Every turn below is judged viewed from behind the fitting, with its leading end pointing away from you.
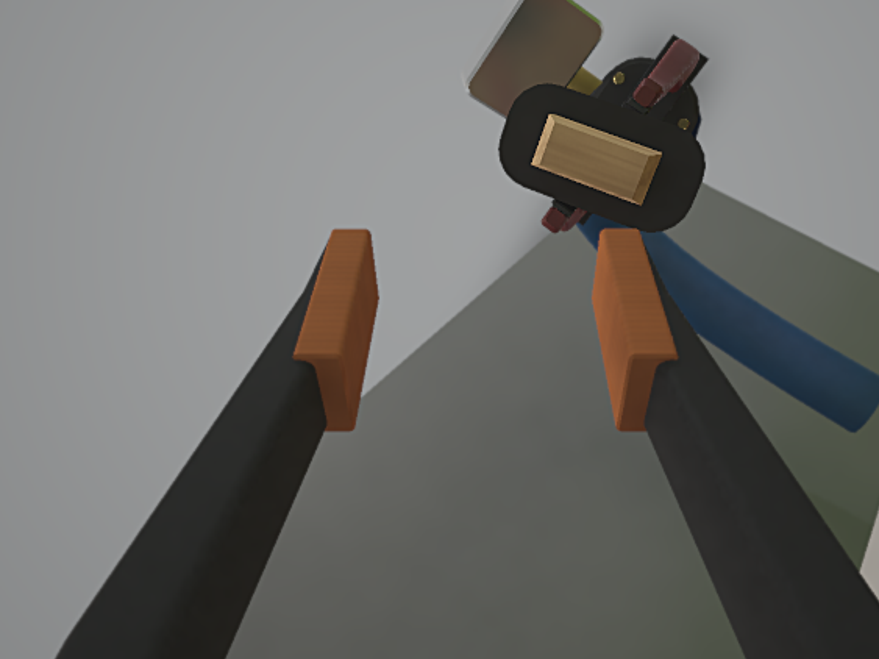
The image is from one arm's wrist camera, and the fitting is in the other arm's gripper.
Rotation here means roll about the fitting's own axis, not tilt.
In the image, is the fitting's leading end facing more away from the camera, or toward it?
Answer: toward

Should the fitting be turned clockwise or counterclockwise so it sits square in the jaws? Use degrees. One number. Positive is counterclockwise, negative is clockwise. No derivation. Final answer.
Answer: 15.8

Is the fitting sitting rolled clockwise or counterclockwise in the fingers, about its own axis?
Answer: clockwise
